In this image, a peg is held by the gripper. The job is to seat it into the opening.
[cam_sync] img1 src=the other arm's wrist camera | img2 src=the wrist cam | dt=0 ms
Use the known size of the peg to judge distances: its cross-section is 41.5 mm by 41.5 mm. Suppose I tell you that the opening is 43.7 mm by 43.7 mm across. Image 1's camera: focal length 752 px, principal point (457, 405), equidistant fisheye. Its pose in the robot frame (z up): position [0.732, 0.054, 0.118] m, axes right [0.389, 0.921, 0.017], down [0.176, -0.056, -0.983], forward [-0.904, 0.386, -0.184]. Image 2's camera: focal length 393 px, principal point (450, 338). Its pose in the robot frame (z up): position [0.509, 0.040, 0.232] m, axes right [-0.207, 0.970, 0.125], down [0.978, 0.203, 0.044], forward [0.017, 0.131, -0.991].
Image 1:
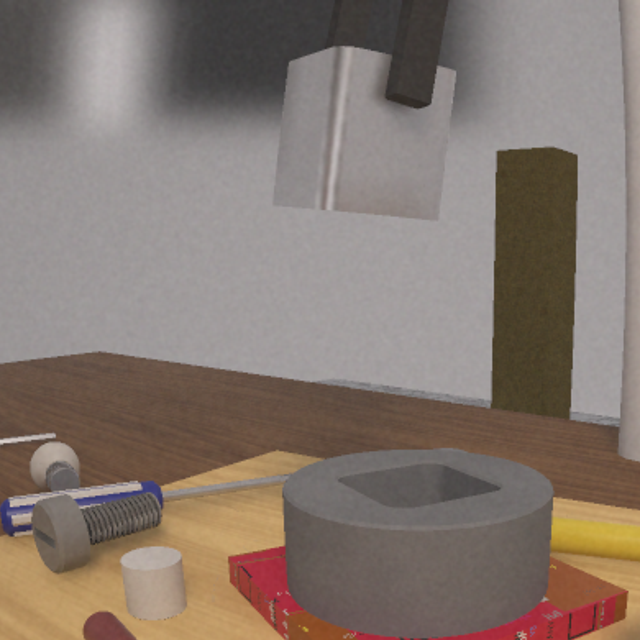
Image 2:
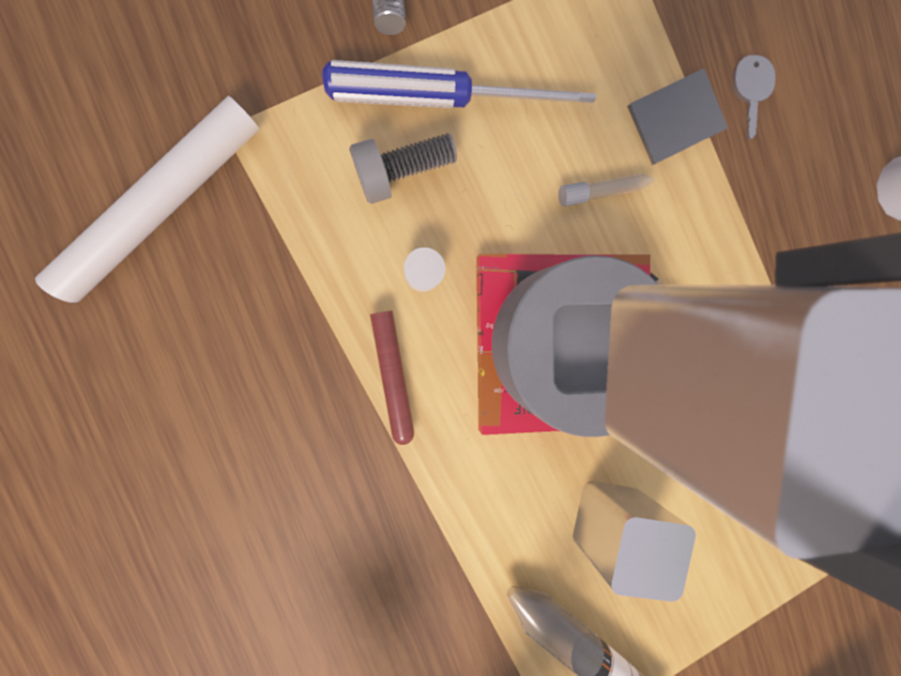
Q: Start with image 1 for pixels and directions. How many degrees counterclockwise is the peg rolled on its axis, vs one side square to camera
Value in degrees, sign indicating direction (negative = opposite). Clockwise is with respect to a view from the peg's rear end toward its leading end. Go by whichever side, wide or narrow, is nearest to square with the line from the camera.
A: 28
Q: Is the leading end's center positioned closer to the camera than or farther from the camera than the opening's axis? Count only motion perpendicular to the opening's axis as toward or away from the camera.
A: Closer
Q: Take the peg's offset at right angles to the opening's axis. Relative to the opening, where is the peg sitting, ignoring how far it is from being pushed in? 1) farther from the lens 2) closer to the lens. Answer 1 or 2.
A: 2
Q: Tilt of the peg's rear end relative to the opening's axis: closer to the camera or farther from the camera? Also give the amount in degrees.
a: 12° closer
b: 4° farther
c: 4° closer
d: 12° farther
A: c
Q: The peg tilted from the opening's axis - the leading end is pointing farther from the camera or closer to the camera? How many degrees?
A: Farther, 4°
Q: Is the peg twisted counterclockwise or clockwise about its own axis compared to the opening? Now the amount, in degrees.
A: 0°
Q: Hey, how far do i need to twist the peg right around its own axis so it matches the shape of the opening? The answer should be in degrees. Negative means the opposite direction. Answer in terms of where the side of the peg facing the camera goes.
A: 0
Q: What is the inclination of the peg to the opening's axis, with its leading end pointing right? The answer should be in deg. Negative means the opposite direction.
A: -5
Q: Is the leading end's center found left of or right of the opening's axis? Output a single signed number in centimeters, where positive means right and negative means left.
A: -2.13
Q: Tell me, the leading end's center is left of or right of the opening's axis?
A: Left
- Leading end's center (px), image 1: (353, 212)
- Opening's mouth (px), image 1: (417, 481)
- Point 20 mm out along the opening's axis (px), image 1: (418, 423)
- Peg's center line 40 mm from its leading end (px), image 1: (367, 86)
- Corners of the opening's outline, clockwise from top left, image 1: (330, 475), (434, 459), (508, 487), (396, 510)
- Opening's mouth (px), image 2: (596, 348)
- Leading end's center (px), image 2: (678, 362)
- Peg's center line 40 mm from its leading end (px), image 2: (851, 411)
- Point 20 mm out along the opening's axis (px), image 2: (618, 351)
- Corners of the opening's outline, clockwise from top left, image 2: (554, 304), (637, 303), (637, 389), (555, 393)
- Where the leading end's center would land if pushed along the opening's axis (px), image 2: (552, 343)
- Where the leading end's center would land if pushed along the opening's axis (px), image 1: (353, 489)
